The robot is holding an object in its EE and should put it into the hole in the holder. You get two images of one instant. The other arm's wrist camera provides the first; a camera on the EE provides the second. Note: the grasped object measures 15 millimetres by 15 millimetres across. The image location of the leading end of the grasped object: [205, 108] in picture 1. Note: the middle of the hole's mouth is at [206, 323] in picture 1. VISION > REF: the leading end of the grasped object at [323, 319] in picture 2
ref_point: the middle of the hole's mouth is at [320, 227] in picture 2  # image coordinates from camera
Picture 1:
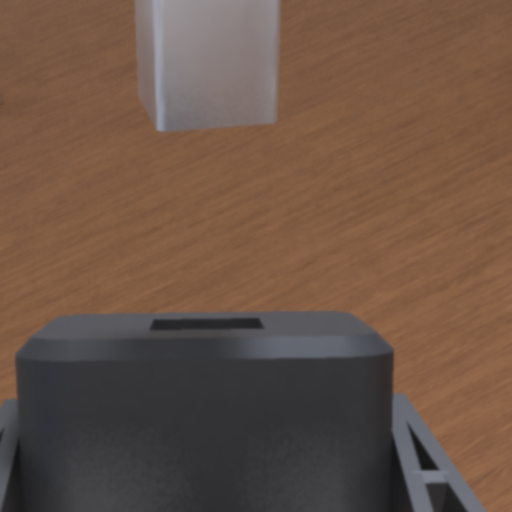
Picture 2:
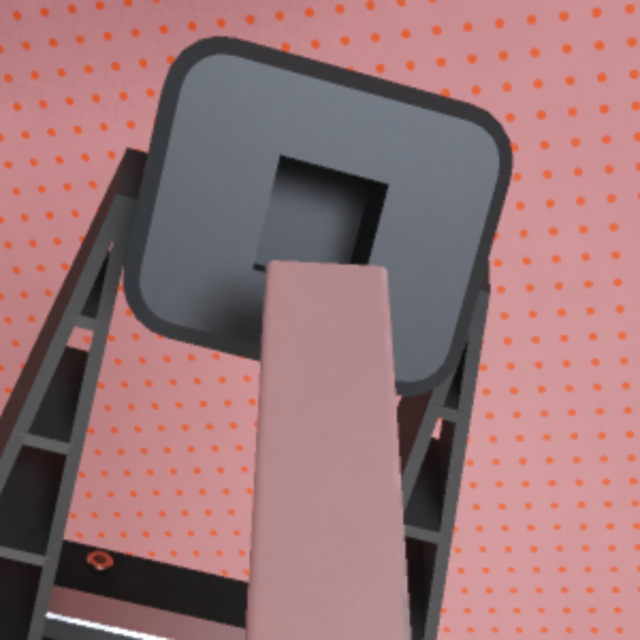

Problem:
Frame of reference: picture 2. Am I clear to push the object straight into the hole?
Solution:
No. Tilt the object's back end 5° right and 22° up in the image, pivoting on its tip. Roll it 12° clockwise, as seen from its back end. Move the object 2 mm right and 10 mm up in the image. Then push it straight in.

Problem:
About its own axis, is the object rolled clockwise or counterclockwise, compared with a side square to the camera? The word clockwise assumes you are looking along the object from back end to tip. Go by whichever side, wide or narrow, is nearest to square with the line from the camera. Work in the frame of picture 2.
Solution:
clockwise
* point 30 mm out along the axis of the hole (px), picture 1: [203, 99]
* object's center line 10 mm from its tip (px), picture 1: [205, 24]
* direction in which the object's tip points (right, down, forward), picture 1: [0.00, 0.81, 0.58]
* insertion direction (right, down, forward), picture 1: [0.01, 0.97, 0.23]
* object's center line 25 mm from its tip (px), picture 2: [323, 423]
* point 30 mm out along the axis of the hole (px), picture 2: [344, 238]
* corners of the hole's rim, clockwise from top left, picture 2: [280, 154], [389, 184], [359, 297], [252, 269]
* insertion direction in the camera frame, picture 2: [-0.07, -0.33, 0.94]
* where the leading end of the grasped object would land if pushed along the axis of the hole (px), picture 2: [303, 300]
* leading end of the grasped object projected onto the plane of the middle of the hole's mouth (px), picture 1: [208, 331]

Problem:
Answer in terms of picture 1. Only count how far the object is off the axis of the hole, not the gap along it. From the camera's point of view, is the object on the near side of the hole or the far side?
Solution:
The near side.

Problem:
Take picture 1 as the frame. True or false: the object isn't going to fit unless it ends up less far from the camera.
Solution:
False
